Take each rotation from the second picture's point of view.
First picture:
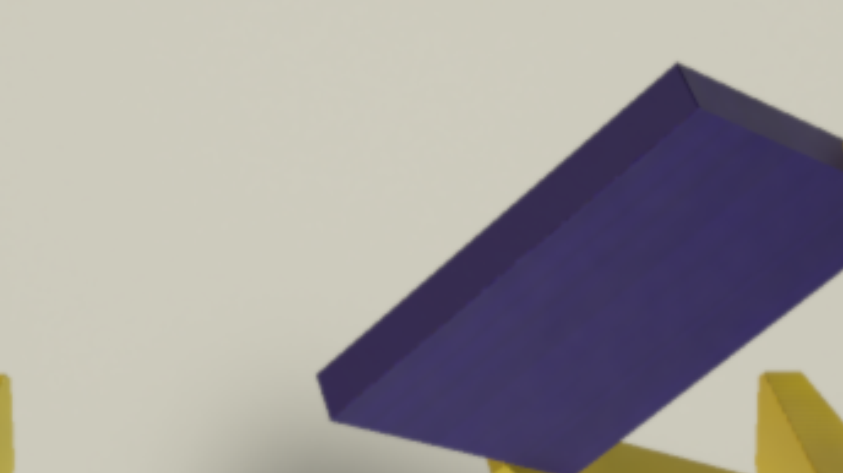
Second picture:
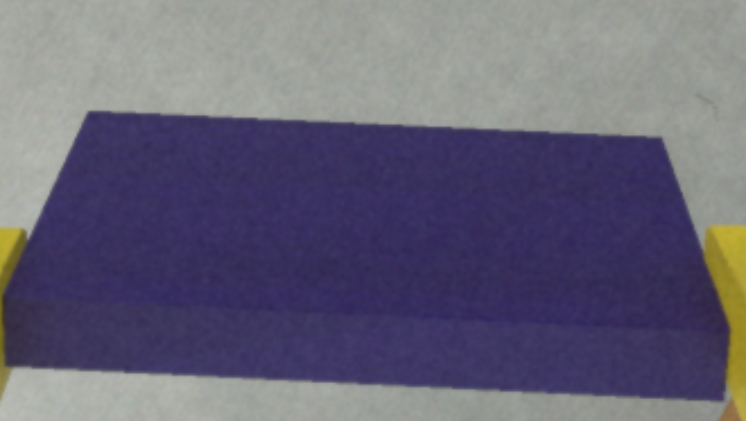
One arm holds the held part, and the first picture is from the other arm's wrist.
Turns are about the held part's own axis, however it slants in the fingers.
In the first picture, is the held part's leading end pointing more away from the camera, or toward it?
toward
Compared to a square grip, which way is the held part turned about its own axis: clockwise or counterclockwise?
clockwise
